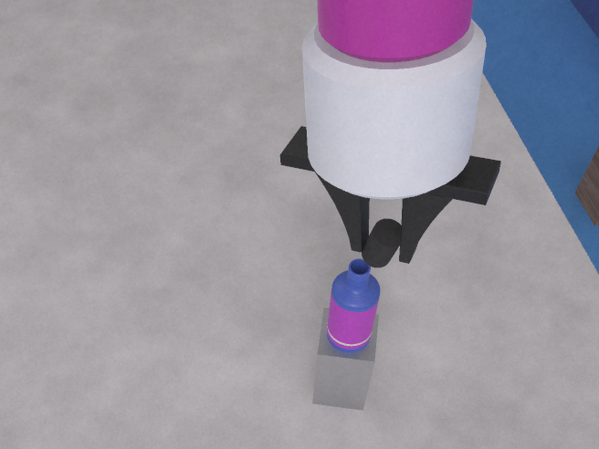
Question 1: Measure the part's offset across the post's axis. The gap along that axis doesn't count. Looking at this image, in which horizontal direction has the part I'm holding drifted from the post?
To the right.
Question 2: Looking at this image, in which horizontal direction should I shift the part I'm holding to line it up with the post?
To the left.
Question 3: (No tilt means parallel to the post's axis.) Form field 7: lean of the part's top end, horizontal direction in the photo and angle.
Right, 9°
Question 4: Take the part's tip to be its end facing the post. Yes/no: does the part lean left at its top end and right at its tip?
no
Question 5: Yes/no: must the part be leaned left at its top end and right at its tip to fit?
yes
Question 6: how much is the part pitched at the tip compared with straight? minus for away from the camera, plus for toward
-11°
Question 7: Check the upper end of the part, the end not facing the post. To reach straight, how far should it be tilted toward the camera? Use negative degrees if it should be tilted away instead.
-11°
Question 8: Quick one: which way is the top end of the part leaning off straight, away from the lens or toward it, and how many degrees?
Toward the lens, 11°
